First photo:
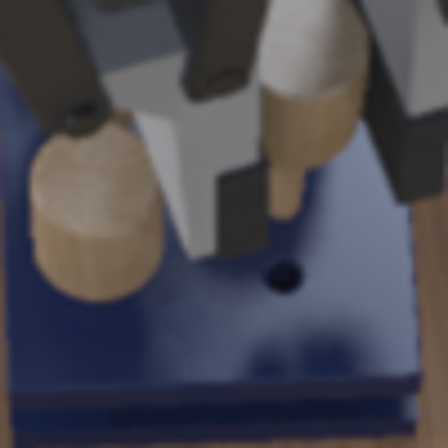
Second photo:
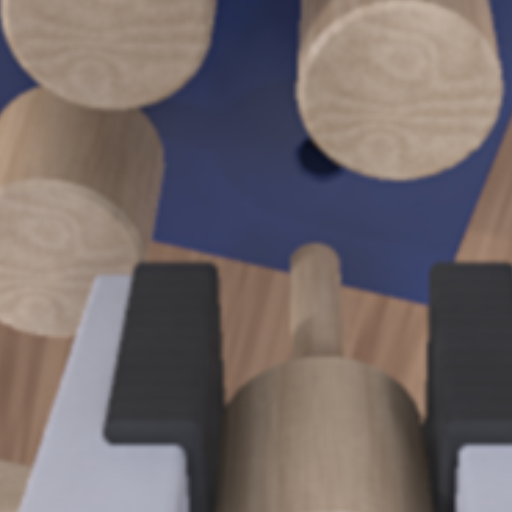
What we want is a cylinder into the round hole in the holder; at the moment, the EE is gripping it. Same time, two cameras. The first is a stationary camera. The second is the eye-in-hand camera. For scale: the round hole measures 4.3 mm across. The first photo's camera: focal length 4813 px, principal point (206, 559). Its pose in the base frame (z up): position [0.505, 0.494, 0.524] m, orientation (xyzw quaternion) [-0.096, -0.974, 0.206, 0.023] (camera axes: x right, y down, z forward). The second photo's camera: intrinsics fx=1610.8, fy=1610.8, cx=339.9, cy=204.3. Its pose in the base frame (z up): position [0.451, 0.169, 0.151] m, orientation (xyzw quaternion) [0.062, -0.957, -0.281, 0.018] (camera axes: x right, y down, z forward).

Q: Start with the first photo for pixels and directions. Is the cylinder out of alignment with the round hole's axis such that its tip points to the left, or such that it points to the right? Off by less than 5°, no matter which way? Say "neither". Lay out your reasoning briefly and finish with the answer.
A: Tip at (281, 202)
30 mm back along its center line: (298, 70)
If it were straight, that would be at (287, 70)
The difference has a component of 10.6 px to the right
At about 9.3 px/mm, that's 10.6 / 9.3 = 1.1 mm
Its tail end leans asin(1.1 / 30) = 2° that way, so its tip points to the left
Answer: neither

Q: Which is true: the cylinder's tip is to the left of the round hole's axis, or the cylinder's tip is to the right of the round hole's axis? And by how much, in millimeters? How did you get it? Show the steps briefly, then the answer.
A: Tip at (281, 202), round hole at (283, 275)
Gap along the axis ≈ 17.6 mm
Pushed straight in, it lands at (278, 273)
Its miss has a component of 5.0 px to the left
Scale that way ≈ 8.58 px/mm
Offset = 5.0 / 8.58 = 0.6 mm
Answer: left, 0.6 mm
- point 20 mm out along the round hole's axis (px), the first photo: (287, 194)
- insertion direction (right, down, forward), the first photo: [-0.01, 0.41, 0.91]
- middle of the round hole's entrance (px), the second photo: (322, 158)
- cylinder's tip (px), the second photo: (314, 263)
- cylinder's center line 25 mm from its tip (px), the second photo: (322, 473)
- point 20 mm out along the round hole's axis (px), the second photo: (319, 285)
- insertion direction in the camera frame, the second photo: [0.00, -0.54, 0.84]
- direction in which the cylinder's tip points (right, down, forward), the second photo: [-0.04, -0.55, 0.83]
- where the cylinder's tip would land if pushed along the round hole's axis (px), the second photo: (317, 154)
